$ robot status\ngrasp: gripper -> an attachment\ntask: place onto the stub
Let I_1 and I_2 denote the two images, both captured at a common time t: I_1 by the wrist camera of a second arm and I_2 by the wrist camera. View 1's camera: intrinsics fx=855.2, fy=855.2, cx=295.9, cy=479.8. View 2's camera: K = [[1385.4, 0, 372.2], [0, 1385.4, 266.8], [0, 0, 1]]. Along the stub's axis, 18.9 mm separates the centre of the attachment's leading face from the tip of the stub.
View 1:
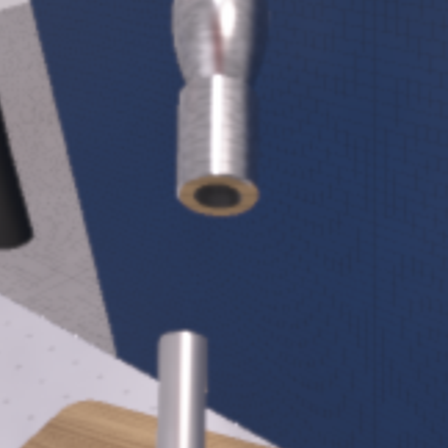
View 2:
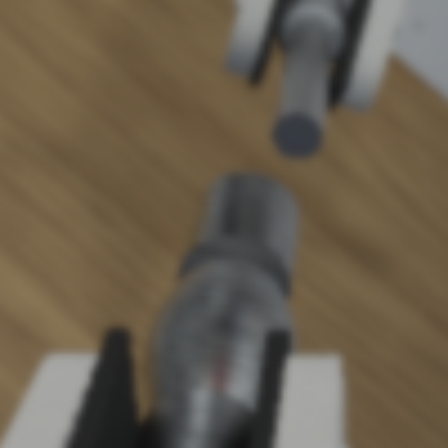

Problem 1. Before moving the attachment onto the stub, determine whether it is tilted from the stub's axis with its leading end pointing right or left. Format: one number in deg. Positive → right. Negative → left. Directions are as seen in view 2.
0

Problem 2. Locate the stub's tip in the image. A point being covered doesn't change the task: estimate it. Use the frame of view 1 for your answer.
[183, 340]

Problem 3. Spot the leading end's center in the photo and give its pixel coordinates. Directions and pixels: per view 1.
[217, 196]

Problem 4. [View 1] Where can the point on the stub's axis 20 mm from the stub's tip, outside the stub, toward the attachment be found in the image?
[187, 183]

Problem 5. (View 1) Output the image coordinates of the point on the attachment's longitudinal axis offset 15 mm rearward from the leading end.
[219, 86]

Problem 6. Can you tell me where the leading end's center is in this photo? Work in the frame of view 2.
[247, 217]

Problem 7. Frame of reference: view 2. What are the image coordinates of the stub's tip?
[297, 136]

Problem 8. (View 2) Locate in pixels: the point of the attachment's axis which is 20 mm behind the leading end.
[225, 328]

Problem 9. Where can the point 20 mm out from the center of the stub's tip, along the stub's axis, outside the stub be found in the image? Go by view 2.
[285, 223]

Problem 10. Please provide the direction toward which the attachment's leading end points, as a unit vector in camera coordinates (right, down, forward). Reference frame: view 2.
[0.01, -0.49, 0.87]

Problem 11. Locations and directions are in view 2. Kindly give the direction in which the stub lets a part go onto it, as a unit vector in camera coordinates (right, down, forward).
[0.01, -0.49, 0.87]

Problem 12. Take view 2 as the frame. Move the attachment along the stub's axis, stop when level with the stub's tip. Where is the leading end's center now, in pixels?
[262, 136]

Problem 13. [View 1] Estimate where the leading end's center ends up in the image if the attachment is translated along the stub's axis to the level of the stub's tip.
[215, 344]

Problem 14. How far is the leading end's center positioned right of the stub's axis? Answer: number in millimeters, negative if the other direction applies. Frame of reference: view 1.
3.6

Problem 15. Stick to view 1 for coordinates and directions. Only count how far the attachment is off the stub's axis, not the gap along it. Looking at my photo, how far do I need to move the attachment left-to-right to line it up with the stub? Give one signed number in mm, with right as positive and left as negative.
-3.6 mm
